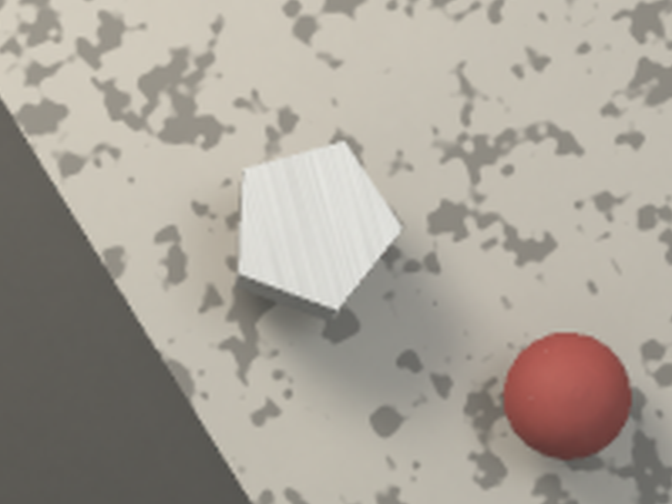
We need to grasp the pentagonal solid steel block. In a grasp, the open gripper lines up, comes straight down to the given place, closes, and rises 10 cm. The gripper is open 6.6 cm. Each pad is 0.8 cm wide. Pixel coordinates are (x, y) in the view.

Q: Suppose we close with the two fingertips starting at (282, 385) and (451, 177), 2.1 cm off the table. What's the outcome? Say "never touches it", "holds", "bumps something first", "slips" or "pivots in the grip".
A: holds
